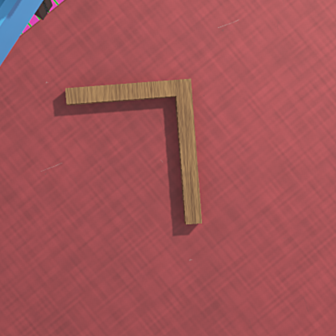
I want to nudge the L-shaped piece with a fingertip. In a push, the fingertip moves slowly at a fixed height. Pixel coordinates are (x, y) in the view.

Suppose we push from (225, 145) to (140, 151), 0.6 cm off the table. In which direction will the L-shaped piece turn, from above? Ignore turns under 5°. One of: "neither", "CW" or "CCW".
CW
